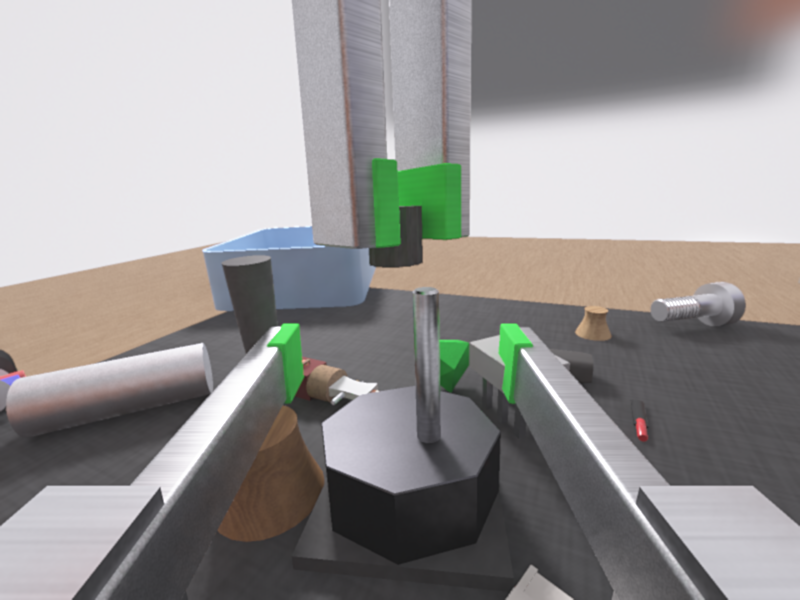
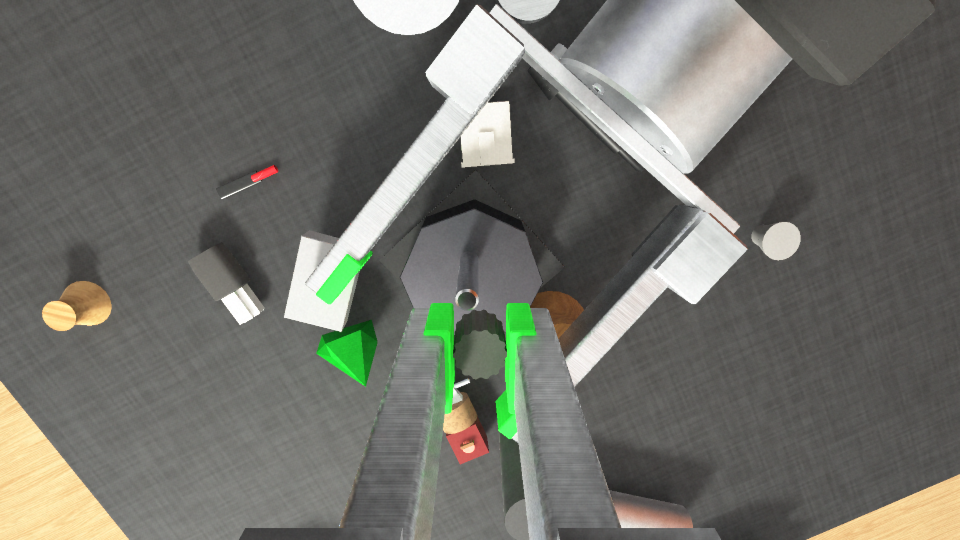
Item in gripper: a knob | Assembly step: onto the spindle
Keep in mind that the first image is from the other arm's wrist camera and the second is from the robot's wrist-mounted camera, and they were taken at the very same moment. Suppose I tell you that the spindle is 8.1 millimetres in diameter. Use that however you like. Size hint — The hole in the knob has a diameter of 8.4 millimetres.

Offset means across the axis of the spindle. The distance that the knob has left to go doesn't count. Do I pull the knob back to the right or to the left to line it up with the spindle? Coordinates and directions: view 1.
right
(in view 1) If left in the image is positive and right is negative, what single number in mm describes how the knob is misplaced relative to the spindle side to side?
+8.8 mm
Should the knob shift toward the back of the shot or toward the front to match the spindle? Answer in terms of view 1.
Toward the front
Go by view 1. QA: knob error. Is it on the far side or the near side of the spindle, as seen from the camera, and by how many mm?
Far side, 3.7 mm
